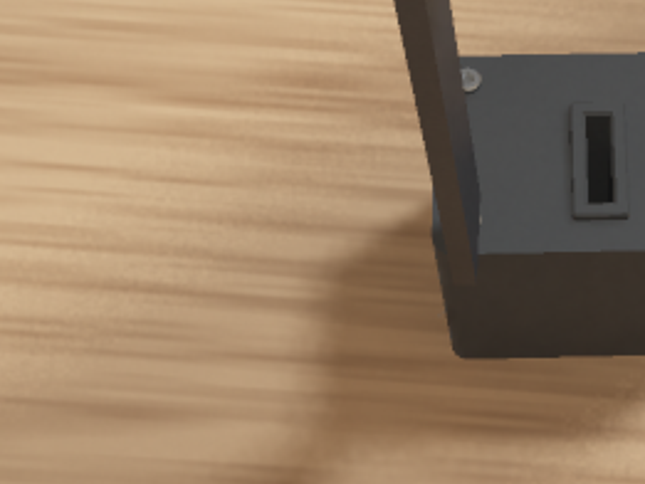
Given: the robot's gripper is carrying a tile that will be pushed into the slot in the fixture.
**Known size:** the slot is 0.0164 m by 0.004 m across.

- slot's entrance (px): (599, 157)
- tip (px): (467, 239)
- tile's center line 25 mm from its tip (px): (452, 157)
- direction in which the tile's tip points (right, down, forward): [0.00, 0.42, 0.91]
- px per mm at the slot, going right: 6.2
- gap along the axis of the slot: 3.7 mm
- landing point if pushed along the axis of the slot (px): (469, 250)

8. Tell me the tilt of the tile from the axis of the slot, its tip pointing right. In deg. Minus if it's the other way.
1

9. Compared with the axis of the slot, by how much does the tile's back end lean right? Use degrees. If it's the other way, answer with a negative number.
-1

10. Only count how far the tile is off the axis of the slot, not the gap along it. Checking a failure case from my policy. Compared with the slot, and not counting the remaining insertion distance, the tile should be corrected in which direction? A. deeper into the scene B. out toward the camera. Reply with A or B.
A

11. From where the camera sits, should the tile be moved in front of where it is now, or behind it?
behind

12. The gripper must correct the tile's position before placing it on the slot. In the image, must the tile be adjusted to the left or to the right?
To the right

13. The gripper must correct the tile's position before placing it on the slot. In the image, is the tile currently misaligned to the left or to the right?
To the left

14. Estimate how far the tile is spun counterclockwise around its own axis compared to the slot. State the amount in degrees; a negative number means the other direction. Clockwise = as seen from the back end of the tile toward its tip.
-2
